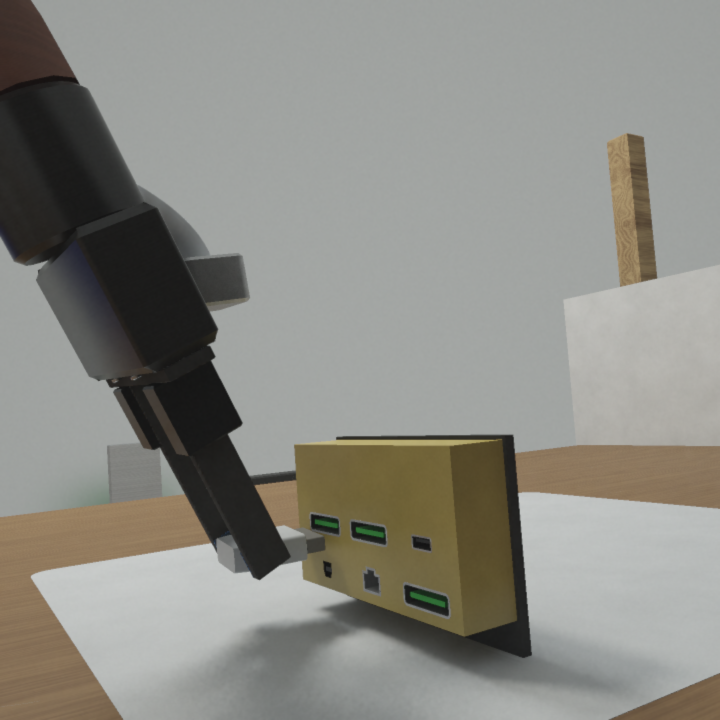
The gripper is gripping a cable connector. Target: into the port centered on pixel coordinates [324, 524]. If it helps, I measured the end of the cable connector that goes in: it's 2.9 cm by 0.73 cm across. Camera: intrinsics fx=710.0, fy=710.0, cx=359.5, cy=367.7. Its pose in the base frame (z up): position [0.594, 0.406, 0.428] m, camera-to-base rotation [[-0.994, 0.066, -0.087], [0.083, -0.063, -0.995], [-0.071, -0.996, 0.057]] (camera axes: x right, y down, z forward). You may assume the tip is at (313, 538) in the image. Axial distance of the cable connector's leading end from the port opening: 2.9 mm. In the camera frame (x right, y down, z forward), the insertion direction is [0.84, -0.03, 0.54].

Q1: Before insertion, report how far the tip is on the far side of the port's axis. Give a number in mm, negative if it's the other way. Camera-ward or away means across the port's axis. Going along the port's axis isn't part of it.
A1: +8.6
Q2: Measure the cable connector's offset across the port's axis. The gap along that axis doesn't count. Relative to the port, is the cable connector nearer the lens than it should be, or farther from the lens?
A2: Farther
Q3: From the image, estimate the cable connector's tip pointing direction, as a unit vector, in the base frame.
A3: [-0.93, -0.37, 0.03]
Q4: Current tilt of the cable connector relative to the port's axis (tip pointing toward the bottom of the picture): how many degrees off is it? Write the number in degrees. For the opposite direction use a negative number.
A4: -0.6
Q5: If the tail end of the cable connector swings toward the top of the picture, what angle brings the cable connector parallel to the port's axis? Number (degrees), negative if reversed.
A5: +0.6
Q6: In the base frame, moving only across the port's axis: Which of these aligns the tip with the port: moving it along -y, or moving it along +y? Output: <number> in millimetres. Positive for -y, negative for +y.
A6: -6.5
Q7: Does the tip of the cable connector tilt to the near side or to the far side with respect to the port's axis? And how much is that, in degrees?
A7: Near side, 5.8°
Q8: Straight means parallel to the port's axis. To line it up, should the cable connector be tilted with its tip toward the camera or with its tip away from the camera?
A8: Tilt it 5.8° with its tip away from the camera.
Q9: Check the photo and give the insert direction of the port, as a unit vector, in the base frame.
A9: [-0.89, -0.46, 0.00]
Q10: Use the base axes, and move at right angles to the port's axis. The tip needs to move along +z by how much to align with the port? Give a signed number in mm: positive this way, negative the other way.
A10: +7.7
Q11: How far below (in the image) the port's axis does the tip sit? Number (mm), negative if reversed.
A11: +6.2
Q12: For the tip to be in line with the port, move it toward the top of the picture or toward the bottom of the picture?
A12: Up
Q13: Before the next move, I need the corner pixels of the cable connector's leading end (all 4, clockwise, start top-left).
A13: (302, 527), (324, 536), (325, 550), (303, 540)
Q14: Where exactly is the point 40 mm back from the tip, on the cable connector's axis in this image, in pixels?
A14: (239, 552)
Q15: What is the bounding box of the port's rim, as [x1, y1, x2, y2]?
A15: [310, 513, 339, 535]
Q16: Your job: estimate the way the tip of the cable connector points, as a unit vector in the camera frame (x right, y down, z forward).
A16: [0.89, -0.07, 0.45]
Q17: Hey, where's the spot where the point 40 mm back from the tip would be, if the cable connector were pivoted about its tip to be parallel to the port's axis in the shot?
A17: (241, 551)
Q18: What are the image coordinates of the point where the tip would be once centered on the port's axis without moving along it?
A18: (319, 524)
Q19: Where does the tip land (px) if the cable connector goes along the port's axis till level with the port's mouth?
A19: (318, 537)
